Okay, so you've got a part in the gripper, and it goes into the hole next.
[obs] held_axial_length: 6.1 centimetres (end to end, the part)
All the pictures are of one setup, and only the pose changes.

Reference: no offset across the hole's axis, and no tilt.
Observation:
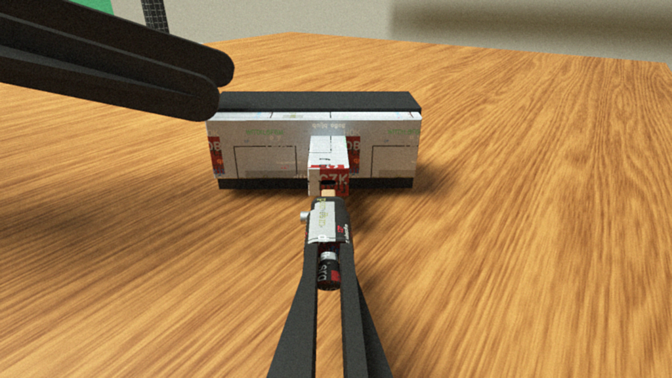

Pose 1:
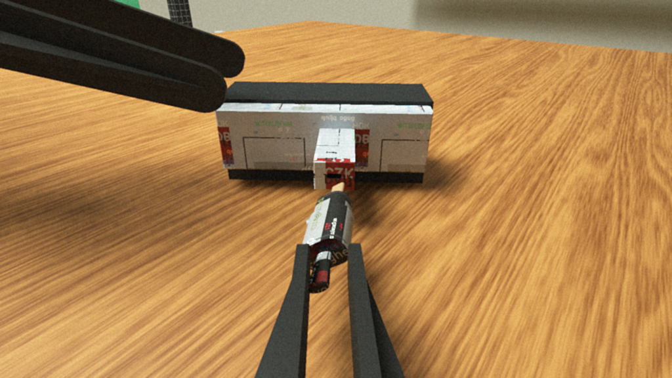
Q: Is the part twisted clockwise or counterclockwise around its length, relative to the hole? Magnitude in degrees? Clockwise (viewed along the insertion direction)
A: counterclockwise, 32°

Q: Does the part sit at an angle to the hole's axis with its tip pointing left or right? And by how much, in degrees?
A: right, 4°

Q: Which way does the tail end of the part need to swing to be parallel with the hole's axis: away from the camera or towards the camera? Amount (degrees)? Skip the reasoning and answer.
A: towards, 2°

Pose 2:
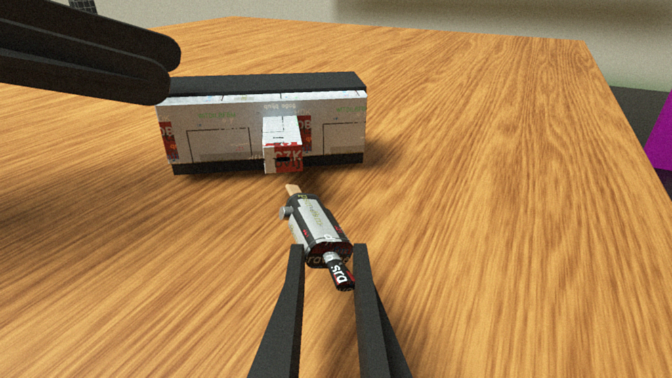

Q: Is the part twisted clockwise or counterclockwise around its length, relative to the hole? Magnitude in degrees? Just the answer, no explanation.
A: clockwise, 20°

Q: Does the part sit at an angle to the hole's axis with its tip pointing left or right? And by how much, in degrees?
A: left, 13°

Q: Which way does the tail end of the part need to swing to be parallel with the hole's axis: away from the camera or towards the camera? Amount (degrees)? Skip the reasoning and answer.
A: towards, 4°

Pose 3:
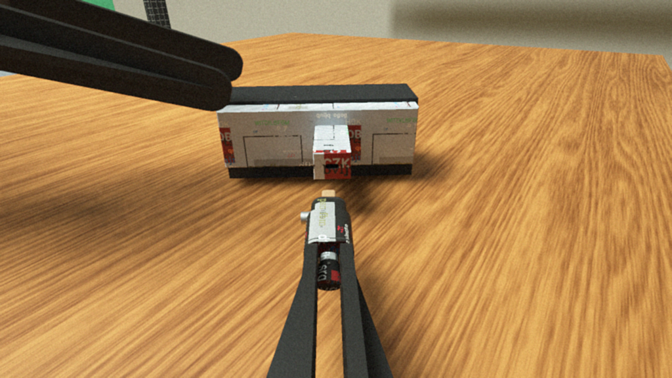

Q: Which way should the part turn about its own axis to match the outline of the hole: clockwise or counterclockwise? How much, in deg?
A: counterclockwise, 1°

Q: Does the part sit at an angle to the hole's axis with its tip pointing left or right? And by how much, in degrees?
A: 0°

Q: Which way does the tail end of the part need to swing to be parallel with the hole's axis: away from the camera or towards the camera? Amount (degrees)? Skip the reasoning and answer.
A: 0°

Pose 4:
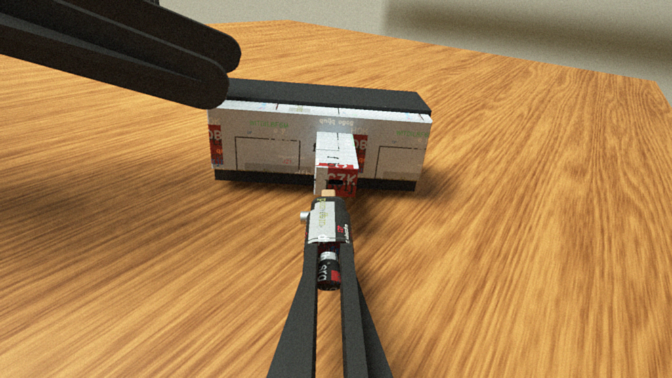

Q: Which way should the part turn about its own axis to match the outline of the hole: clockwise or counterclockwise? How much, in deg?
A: clockwise, 4°

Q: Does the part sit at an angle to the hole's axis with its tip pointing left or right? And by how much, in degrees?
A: 0°

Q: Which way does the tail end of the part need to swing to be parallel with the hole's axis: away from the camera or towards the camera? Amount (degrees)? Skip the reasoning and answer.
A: away, 1°

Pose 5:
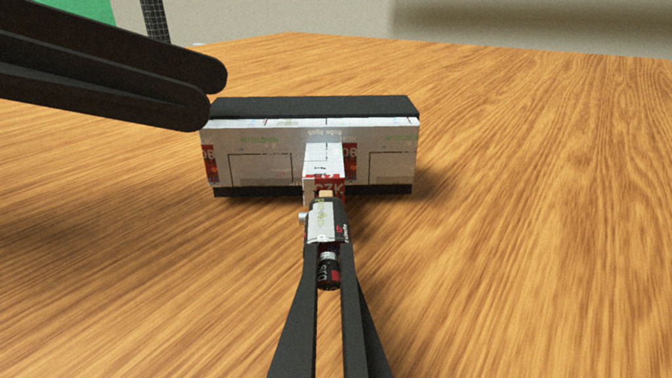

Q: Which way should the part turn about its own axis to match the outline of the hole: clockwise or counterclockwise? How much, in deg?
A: counterclockwise, 1°

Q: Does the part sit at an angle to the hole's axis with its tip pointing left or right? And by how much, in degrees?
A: left, 1°

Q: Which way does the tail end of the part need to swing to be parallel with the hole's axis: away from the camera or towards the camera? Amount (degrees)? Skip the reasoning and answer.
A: away, 1°
